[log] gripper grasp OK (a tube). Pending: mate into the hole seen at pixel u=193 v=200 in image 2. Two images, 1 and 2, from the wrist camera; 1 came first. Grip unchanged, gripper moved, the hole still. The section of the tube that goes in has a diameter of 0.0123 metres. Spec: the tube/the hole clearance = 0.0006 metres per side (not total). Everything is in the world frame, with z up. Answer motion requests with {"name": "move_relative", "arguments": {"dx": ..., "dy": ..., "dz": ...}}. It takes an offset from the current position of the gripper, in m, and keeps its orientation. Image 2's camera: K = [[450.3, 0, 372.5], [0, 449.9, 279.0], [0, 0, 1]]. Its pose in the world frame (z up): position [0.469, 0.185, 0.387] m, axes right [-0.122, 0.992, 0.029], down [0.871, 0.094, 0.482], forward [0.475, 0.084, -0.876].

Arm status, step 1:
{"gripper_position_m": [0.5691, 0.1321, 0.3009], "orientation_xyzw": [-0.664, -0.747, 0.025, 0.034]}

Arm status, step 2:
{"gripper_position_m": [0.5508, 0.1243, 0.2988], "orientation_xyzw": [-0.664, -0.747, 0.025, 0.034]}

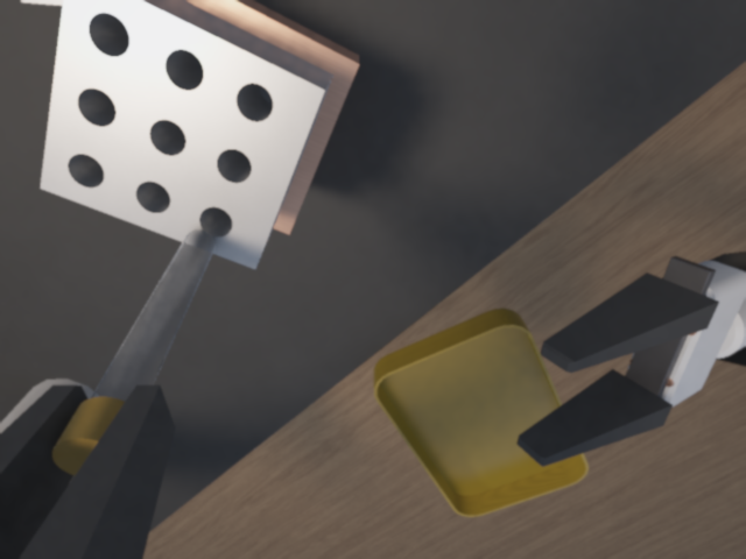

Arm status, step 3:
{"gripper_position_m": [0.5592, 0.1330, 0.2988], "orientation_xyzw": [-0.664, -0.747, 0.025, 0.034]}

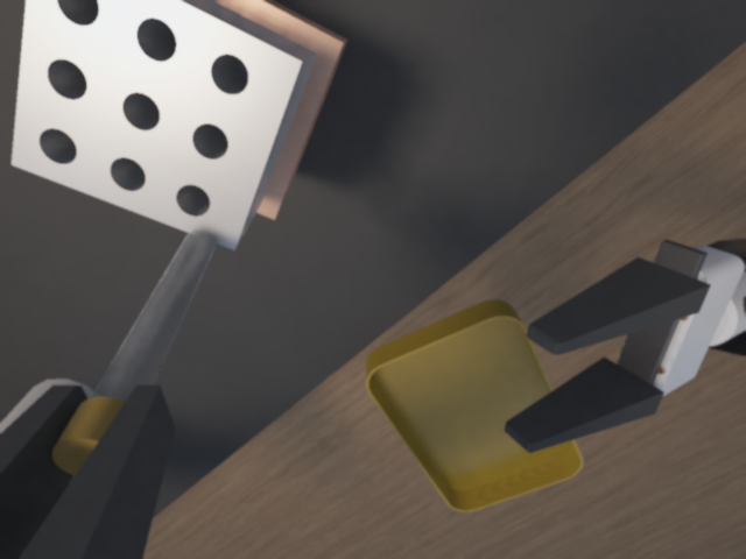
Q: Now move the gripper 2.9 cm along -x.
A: {"name": "move_relative", "arguments": {"dx": -0.0290, "dy": 0.0000, "dz": 0.0000}}
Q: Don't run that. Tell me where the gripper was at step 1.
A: [0.5691, 0.1321, 0.3009]
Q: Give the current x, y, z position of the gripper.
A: [0.5592, 0.1330, 0.2988]
